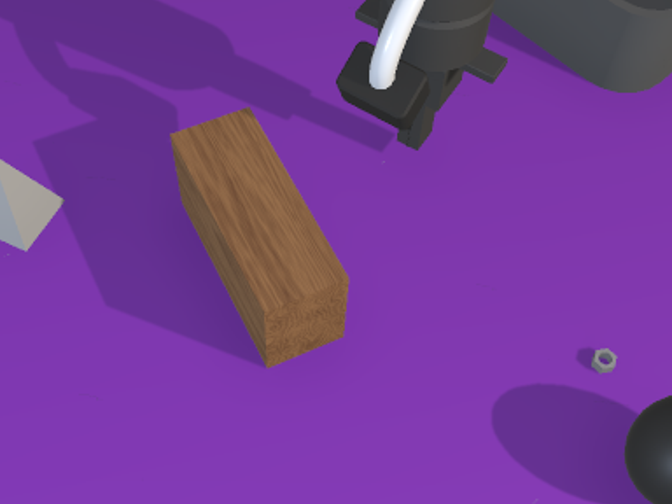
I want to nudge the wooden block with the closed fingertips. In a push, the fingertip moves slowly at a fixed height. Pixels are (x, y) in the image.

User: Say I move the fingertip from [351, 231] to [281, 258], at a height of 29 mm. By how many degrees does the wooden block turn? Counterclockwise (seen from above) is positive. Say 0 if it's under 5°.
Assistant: -24

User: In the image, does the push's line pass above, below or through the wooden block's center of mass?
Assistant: Below it

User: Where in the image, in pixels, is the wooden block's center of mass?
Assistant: [258, 237]

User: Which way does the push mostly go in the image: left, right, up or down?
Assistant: left
